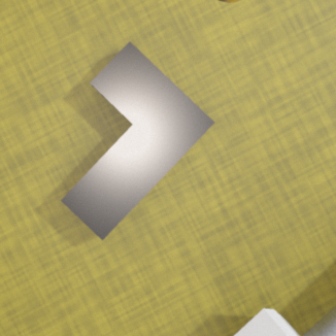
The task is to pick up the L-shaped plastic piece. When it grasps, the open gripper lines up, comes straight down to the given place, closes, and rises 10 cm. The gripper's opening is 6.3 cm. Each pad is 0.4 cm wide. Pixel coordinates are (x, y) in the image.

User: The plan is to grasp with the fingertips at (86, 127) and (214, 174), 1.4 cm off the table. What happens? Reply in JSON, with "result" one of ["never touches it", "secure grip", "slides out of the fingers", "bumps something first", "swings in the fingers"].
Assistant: {"result": "secure grip"}
